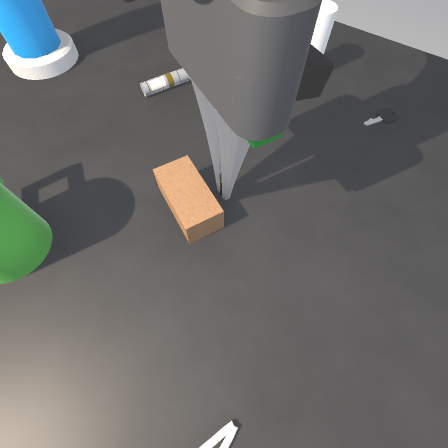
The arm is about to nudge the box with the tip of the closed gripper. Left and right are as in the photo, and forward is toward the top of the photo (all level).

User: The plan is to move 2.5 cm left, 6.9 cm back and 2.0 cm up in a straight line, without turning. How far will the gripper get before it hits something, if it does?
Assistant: About 1.8 cm
